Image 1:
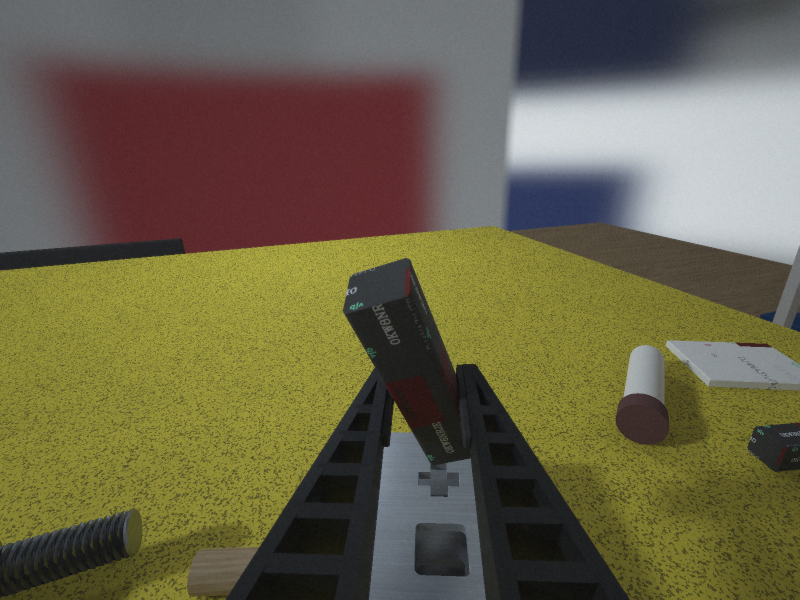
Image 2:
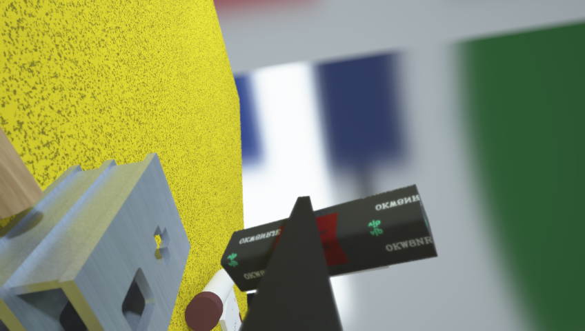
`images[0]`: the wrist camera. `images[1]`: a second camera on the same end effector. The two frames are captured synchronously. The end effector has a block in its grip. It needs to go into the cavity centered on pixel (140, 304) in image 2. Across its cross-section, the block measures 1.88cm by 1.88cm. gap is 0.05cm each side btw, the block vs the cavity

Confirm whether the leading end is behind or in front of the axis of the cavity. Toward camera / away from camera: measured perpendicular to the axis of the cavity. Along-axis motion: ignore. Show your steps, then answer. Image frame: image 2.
Image 2: leading end at [238, 261], cavity at [140, 304]
Image 1: leading end at [452, 438], cavity at [441, 547]
Let g be the gap along the axis, d the offset away from image 2's camera, and s the offset downward in image 2
s ≈ -10.0 mm
In image 2 it looks 37.6 mm out along the axis: 0.9 g + 0.43 d + 0.02 s = 37.6
In image 1 it looks 3.3 mm across the axis (right is positive): 0.66 d + 0.76 s = 3.3
Solving: g = 34.1 mm, d = 16.5 mm
=> Behind
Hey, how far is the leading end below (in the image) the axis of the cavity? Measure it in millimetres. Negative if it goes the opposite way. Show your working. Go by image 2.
Leading end at [238, 261], cavity at [140, 304]
Gap along the axis ≈ 33.9 mm
Pushed straight in, it lands at [158, 274]
Its miss has a component of 26.9 px toward the top of the picture
Scale that way ≈ 2.69 px/mm
Offset = 26.9 / 2.69 = 10.0 mm
=> -10.0
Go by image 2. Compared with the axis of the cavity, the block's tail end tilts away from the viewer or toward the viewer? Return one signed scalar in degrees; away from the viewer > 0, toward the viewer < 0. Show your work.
If it were straight, the block would be seen about 79° from end-on
It's seen about 56° from end-on
Its tail end leans 79 - 56 = 23° toward the viewer, so its leading end points away from the viewer
=> -23
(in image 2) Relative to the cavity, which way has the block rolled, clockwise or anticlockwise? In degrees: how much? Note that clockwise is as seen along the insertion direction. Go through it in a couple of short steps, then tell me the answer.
Across its leading end, its midline runs from [226, 245] to [249, 276]
Matched to the cavity, that would run from [227, 245] to [249, 276]
So it's rolled about 0°
=> 0°
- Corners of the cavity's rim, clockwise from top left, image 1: [415, 522], [465, 524], [471, 576], [414, 574]
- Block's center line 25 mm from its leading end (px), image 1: [433, 399]
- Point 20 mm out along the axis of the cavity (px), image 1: [442, 508]
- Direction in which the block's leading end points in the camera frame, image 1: [0.33, 0.76, 0.56]
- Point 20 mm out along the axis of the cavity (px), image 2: [194, 295]
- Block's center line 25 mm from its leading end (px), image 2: [291, 249]
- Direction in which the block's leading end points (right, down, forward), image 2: [-0.89, 0.29, 0.36]
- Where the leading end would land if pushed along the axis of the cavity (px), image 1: [450, 503]
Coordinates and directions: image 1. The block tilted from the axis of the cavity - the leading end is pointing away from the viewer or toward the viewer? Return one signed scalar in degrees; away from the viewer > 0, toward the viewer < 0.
17
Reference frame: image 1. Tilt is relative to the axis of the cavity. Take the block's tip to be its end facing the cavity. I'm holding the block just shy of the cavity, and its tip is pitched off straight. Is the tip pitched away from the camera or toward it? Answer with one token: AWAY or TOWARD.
AWAY
